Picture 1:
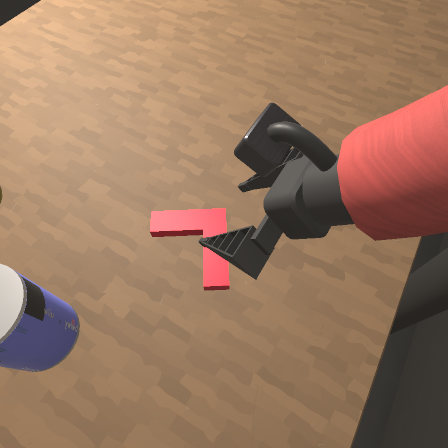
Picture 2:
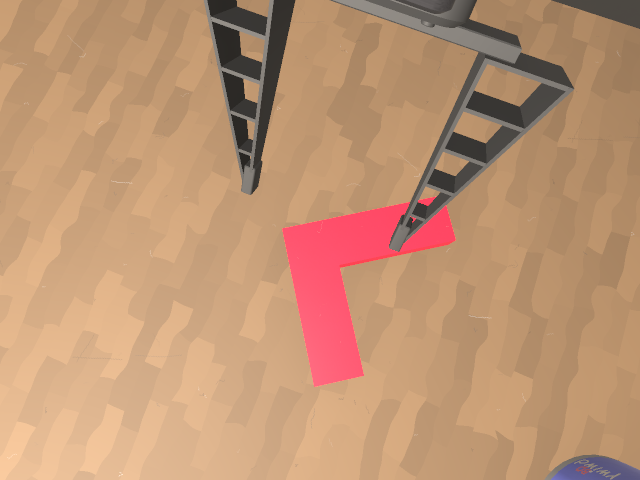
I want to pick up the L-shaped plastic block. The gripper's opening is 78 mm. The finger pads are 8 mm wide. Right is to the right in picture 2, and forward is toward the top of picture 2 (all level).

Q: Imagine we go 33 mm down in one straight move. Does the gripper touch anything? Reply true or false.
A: true
